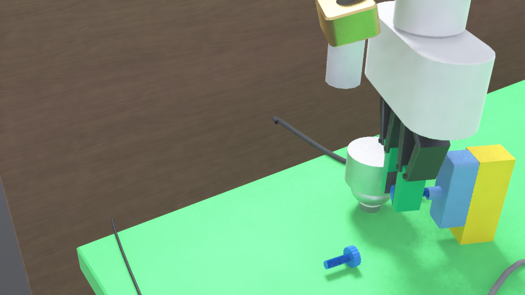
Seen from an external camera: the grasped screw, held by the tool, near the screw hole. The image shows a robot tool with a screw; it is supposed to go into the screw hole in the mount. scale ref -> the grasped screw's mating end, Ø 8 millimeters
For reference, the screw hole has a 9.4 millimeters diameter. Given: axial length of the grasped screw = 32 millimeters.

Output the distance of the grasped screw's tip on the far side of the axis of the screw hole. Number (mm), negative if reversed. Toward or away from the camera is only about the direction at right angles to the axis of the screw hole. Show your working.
Leading end at (426, 192), screw hole at (426, 193)
Gap along the axis ≈ 1.3 mm
Pushed straight in, it lands at (427, 191)
Its miss has a component of 0.9 px nearer to the camera
Scale that way ≈ 0.46 px/mm
Offset = 0.9 / 0.46 = 2.0 mm
Answer: -2.0
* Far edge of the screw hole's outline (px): (424, 193)
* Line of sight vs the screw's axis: 66 degrees
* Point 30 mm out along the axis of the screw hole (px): (396, 196)
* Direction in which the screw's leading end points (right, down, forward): [0.99, -0.08, 0.15]
